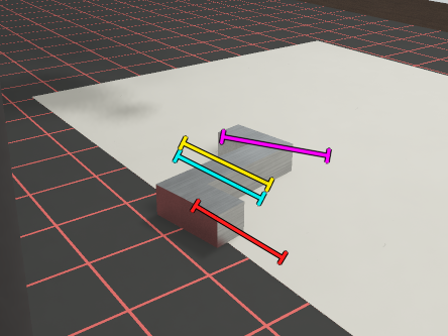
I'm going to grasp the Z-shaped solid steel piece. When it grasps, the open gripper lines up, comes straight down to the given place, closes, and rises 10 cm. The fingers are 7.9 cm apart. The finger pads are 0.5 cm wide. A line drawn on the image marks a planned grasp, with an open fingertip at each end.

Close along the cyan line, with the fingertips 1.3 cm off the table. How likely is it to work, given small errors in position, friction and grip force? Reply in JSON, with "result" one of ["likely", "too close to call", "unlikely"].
{"result": "likely"}
